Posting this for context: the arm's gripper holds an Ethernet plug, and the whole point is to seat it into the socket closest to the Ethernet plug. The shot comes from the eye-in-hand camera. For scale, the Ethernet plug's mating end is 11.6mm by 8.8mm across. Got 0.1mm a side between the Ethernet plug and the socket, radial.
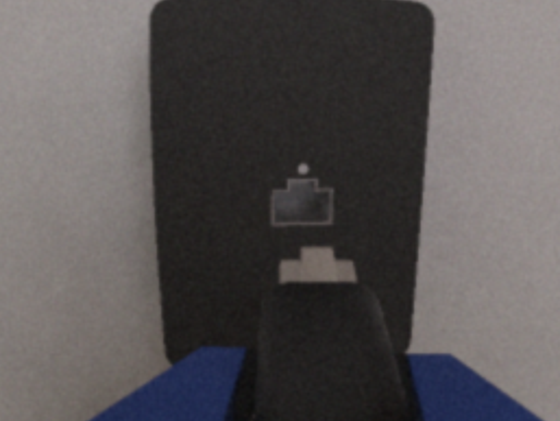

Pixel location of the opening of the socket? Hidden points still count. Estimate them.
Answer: (302, 207)

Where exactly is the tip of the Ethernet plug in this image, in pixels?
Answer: (316, 278)

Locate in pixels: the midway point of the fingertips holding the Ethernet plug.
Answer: (326, 363)

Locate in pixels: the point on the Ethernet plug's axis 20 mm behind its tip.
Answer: (321, 336)

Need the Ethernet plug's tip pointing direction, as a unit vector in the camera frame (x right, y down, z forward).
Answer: [-0.10, -0.38, 0.92]

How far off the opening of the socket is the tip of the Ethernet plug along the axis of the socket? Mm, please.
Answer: 38 mm

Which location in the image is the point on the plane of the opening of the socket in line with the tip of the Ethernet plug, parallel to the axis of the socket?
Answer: (293, 207)

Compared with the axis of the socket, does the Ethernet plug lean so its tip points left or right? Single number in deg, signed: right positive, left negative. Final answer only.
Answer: 5

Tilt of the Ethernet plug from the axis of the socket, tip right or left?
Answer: Right

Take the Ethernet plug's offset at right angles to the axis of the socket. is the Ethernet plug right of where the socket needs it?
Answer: no

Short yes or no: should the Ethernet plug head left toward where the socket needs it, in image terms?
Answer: No

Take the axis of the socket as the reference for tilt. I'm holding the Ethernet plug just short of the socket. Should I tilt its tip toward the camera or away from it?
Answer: Toward the camera.

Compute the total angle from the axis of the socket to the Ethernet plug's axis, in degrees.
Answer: 5
